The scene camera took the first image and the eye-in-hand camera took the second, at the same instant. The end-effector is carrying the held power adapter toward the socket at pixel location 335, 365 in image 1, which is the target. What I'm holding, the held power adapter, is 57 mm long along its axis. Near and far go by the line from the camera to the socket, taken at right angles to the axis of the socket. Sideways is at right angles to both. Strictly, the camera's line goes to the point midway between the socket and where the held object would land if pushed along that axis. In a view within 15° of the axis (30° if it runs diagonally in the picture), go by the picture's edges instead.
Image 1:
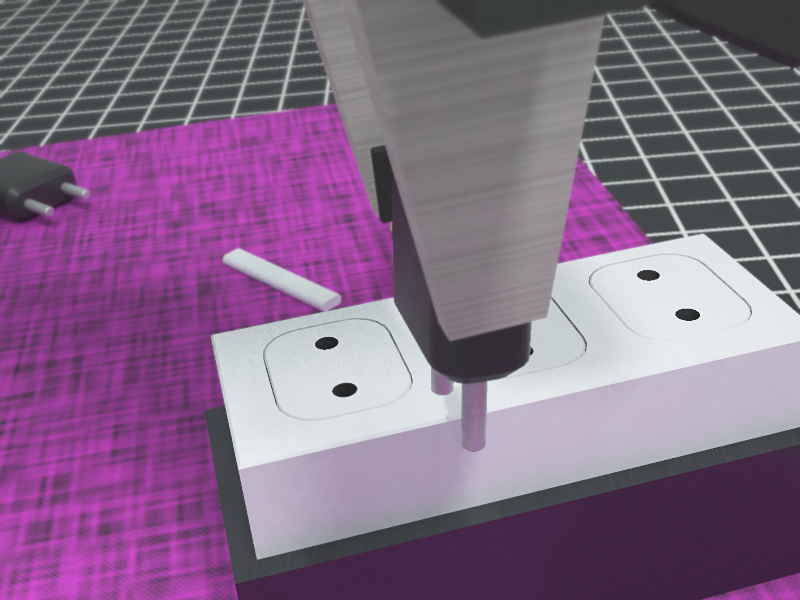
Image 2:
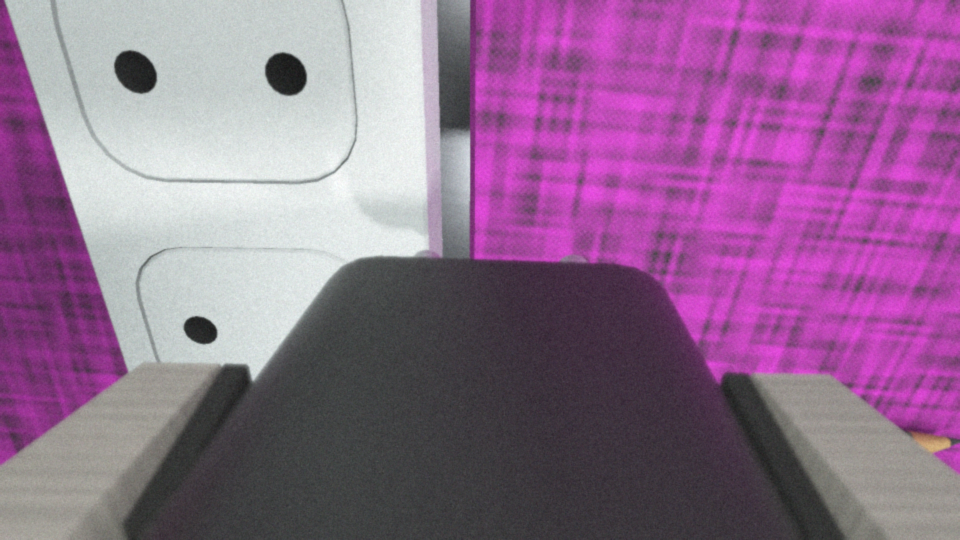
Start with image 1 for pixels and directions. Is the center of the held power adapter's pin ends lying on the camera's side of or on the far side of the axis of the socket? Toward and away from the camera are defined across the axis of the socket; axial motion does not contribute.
camera's side
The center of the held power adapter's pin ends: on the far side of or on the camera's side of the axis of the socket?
camera's side
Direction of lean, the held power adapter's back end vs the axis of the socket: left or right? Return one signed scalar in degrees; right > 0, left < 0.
4
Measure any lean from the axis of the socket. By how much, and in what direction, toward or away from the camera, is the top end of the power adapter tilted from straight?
3° away from the camera
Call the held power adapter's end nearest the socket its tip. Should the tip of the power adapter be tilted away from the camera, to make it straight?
Yes
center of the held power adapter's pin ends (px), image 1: (457, 417)
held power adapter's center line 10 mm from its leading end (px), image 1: (457, 370)
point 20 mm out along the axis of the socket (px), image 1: (324, 285)
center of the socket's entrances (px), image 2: (261, 331)
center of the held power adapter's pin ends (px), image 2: (499, 266)
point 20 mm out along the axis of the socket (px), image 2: (205, 419)
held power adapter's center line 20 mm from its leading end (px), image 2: (493, 342)
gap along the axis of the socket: 7.9 mm
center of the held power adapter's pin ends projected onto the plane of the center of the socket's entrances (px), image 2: (498, 241)
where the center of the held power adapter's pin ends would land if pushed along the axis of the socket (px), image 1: (459, 451)
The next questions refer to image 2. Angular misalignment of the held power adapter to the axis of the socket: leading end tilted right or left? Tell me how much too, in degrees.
4° right
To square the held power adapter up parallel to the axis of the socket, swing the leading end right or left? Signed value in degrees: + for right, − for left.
-4
